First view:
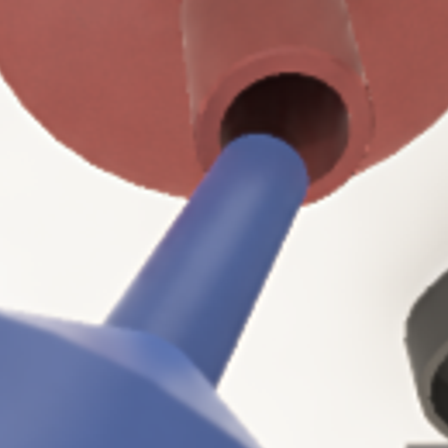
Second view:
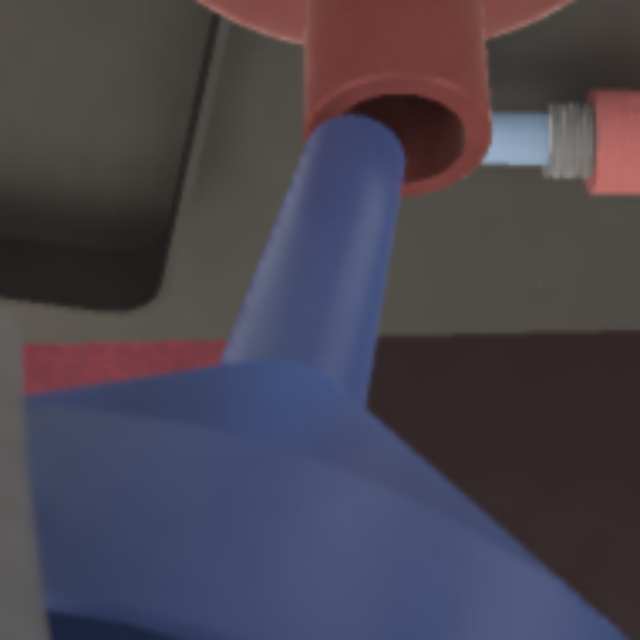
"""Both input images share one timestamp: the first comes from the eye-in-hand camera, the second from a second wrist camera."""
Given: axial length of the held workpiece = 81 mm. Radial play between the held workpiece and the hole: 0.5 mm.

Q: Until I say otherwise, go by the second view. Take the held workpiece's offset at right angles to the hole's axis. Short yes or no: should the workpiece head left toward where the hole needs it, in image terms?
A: No
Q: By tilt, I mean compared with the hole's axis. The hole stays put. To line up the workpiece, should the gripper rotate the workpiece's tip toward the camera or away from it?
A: Rotate the tip 18° toward the camera.
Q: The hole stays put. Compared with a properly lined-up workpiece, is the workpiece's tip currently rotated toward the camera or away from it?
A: The tip is rotated 18° away from the camera.
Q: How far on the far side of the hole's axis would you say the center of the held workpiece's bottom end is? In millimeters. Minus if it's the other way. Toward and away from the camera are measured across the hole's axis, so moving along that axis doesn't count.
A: 0
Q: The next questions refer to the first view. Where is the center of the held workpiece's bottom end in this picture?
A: (261, 178)
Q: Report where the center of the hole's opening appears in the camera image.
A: (284, 133)
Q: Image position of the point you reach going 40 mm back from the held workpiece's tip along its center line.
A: (116, 431)
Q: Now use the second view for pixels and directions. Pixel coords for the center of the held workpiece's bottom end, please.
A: (354, 159)
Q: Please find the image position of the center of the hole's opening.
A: (397, 140)
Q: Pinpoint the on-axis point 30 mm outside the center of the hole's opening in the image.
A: (407, 446)
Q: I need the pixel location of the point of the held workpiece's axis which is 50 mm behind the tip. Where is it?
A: (234, 588)
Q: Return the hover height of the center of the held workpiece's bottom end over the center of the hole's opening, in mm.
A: 3 mm
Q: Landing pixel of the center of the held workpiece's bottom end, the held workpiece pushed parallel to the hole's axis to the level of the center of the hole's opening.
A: (354, 136)
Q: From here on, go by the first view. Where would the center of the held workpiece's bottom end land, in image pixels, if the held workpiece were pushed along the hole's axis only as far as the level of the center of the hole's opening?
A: (259, 164)
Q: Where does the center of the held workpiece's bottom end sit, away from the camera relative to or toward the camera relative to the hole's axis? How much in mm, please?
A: Away, 3 mm
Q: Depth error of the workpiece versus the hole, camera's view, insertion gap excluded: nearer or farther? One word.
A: farther
